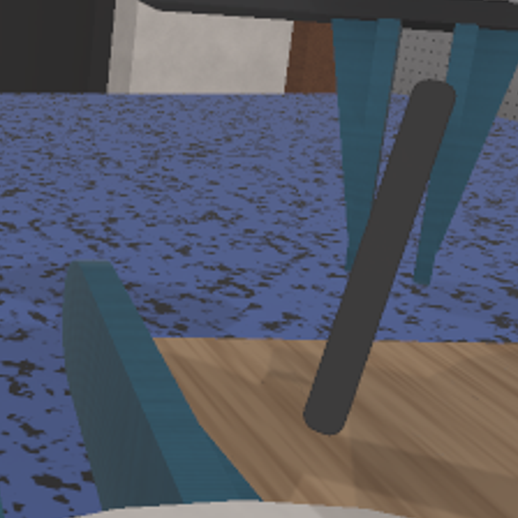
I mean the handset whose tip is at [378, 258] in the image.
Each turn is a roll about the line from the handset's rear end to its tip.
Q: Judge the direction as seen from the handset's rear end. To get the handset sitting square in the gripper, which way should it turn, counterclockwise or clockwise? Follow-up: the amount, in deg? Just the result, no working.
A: 8° clockwise
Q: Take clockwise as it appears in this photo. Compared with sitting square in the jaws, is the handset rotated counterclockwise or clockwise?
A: Clockwise
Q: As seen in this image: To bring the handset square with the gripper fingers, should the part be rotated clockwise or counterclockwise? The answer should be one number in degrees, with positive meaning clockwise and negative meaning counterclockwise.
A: -8
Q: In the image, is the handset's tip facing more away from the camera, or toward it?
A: Toward
